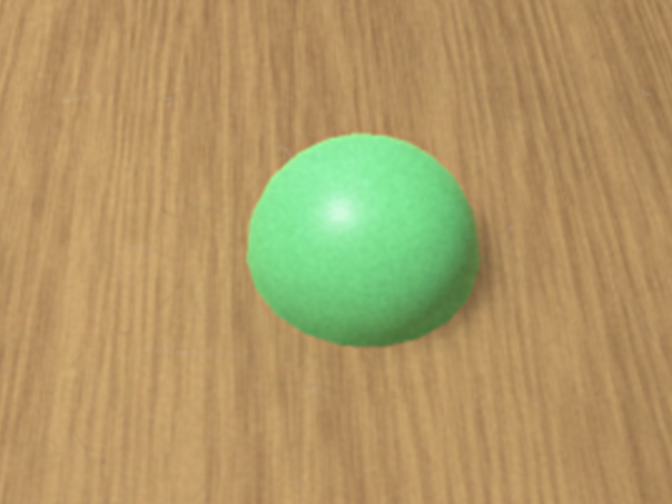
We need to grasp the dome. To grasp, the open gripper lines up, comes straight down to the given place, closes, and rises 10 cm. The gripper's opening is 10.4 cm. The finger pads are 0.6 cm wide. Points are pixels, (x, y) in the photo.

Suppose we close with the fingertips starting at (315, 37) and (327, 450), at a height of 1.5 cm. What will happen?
It slips out of the fingers as they lift.
